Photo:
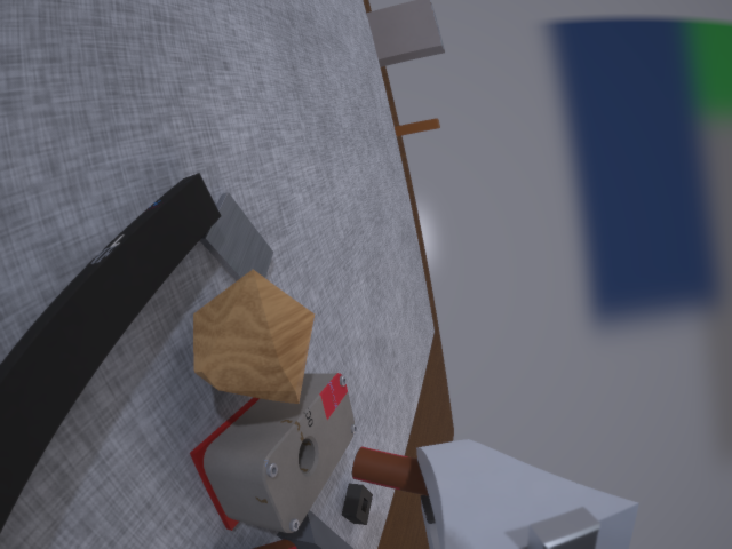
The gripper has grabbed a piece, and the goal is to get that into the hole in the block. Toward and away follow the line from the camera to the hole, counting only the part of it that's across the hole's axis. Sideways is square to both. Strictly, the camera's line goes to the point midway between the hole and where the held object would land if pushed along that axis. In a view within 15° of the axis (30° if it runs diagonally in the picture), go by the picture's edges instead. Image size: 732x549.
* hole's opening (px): (309, 456)
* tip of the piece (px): (357, 462)
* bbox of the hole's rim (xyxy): [300, 438, 317, 473]
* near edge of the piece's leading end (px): (352, 462)
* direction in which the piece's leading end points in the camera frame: [-0.95, -0.11, 0.30]
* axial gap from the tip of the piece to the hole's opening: 23 mm
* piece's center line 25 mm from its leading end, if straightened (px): (417, 465)
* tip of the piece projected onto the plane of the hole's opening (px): (308, 458)

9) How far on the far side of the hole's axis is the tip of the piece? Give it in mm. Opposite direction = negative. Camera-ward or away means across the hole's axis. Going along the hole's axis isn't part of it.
0

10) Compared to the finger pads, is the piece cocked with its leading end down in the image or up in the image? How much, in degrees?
up, 12.7°

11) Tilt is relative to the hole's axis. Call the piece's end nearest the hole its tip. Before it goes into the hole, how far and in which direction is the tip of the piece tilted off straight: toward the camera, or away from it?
7.3° toward the camera

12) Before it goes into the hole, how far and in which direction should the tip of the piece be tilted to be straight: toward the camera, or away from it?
7.3° away from the camera

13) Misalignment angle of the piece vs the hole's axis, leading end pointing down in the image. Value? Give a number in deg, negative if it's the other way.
-10.5

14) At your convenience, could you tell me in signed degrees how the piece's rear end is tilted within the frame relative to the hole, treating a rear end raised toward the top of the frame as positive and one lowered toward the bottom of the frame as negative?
-10.5°
